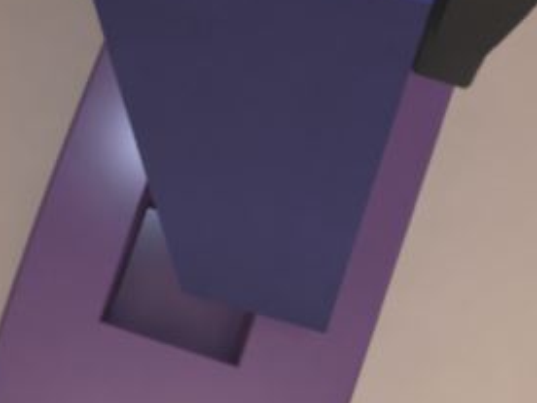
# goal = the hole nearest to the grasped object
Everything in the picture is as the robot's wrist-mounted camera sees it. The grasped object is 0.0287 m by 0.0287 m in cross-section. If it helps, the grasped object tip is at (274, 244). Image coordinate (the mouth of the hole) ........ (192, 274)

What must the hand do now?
Swing the grasped object's upper end 6 degrees right and 9 degrees down in the image, pivoting on its bottom. Shift the grasped object 15.7 mm left and 5.1 mm down in the image. Then push it straight in.

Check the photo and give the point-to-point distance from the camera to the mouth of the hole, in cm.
19.7 cm

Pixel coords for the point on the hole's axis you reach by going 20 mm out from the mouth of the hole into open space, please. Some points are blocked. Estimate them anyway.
(196, 262)

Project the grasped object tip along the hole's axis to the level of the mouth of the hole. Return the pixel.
(270, 249)

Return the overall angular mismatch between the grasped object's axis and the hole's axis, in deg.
11 degrees
